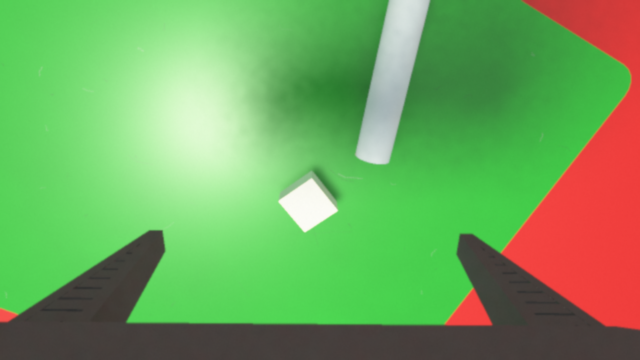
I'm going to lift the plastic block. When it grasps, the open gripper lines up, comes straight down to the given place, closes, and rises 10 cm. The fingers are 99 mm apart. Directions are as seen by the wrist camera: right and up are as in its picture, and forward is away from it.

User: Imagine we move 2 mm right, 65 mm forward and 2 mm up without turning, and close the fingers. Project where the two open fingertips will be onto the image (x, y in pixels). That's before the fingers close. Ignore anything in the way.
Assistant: [218, 216] and [418, 218]

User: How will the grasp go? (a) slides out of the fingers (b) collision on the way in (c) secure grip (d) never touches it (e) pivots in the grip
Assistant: d

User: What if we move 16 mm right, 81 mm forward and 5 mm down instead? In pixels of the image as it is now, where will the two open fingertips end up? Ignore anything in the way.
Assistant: [252, 227] and [437, 229]

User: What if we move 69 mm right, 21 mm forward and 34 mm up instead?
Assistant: [364, 145] and [616, 148]

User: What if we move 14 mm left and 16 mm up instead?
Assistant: [123, 192] and [417, 196]

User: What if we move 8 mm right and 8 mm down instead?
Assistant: [188, 265] and [482, 268]

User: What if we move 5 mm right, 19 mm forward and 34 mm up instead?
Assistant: [197, 144] and [454, 148]

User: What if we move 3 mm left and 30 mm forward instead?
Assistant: [185, 229] and [426, 232]

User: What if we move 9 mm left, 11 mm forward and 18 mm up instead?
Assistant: [151, 187] and [422, 191]
